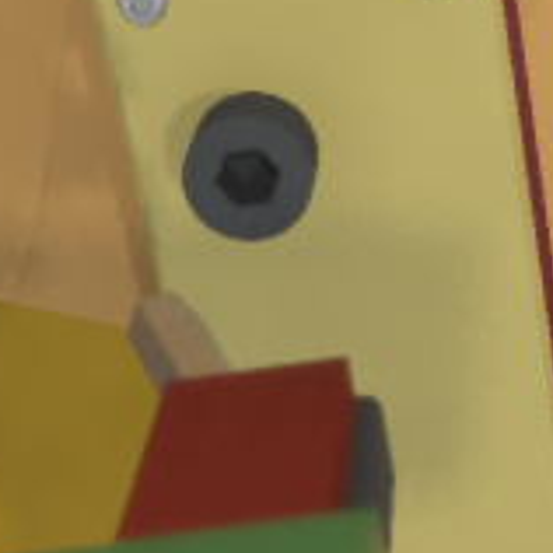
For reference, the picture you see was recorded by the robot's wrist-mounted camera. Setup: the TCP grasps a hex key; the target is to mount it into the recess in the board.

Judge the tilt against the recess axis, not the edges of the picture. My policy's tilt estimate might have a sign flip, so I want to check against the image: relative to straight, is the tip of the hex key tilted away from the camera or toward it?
The tip is tilted away from the camera.

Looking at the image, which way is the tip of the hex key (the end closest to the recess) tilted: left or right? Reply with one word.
left

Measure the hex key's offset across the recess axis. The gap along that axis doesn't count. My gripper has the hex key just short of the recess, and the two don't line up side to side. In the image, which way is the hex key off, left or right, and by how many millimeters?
Left, 3.4 mm

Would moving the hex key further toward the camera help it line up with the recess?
Yes

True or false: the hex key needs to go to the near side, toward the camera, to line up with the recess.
True

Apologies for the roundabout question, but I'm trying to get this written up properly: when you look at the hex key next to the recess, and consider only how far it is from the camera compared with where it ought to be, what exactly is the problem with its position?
It's too far from the camera
